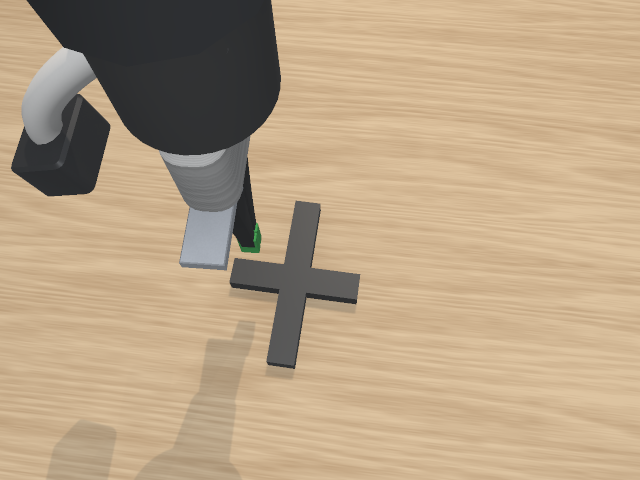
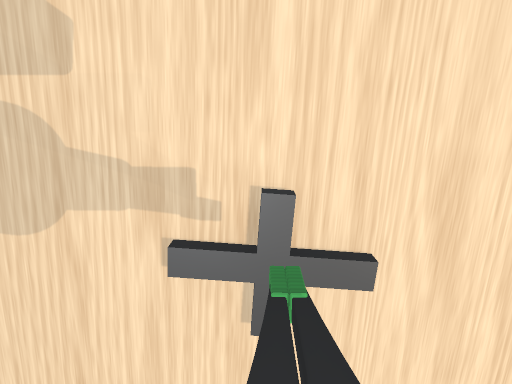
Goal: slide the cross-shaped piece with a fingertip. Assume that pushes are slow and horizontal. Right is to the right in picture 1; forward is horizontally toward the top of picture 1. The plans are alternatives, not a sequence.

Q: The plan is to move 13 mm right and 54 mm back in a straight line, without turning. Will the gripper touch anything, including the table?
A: No

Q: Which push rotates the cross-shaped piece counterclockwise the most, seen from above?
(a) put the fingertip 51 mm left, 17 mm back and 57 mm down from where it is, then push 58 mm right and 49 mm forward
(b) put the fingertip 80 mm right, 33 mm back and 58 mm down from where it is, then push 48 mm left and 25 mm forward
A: (b)

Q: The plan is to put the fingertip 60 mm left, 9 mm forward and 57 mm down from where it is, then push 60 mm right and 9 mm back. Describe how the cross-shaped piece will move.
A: It slides along with almost no turn.

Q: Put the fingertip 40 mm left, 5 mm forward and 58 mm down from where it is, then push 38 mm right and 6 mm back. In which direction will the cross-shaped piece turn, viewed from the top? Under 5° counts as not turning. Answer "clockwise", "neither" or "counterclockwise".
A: neither

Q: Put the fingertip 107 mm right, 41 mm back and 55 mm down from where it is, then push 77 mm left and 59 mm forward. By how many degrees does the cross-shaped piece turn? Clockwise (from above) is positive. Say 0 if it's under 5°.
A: -33

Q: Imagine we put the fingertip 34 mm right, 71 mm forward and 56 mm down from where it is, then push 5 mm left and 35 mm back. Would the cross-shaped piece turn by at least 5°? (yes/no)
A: no

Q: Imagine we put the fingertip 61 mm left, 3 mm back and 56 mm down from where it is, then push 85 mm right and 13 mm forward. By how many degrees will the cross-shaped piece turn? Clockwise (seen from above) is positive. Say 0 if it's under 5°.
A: 18

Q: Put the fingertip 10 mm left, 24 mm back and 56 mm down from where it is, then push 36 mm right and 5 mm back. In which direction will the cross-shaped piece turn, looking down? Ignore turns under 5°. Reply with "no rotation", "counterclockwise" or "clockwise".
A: counterclockwise

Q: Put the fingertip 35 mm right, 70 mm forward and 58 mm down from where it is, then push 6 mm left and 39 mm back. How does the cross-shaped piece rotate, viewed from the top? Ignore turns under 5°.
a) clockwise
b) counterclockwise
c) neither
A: c

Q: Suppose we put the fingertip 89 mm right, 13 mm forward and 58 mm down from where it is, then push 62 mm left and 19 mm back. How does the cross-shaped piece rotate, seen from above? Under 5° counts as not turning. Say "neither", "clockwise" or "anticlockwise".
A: clockwise

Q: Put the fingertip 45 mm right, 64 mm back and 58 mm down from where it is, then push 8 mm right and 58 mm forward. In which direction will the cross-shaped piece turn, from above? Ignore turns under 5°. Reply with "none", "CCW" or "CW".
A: CCW
